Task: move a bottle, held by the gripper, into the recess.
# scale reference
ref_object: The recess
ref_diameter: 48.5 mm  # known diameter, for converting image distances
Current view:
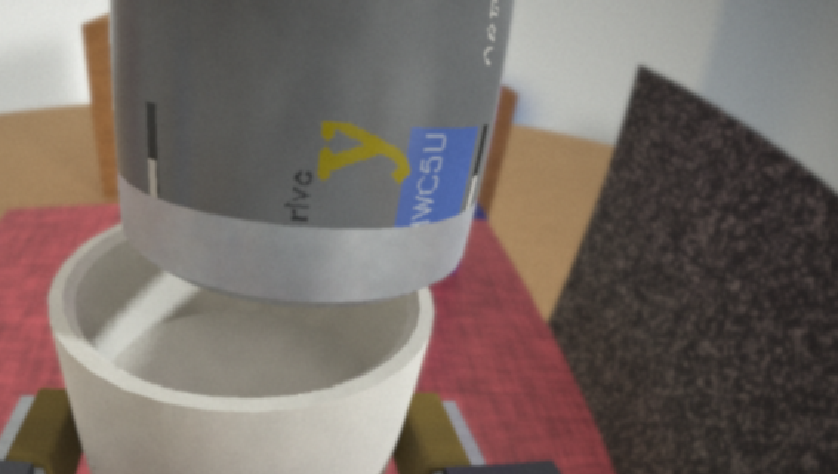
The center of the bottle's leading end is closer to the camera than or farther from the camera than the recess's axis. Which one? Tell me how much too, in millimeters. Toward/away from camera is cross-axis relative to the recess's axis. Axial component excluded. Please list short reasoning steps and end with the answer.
Leading end at (293, 223), recess at (242, 274)
Gap along the axis ≈ 9.3 mm
Pushed straight in, it lands at (288, 283)
Its miss has a component of 6.5 px closer to the camera
Scale that way ≈ 3.54 px/mm
Offset = 6.5 / 3.54 = 1.8 mm
Answer: closer, 1.8 mm
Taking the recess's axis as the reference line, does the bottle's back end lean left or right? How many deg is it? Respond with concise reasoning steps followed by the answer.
Leading end at (293, 223)
20 mm back along its center line: (305, 72)
If it were straight, that would be at (305, 72)
The difference has a component of 0.0 px right
At about 8.58 px/mm, that's 0.0 / 8.58 = 0.0 mm
Its back end leans asin(0.0 / 20) = 0° that way
Answer: 0 degrees
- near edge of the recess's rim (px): (227, 388)
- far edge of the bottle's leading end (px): (291, 175)
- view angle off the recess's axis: 60 degrees
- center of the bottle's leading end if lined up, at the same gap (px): (243, 215)
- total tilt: 0 degrees
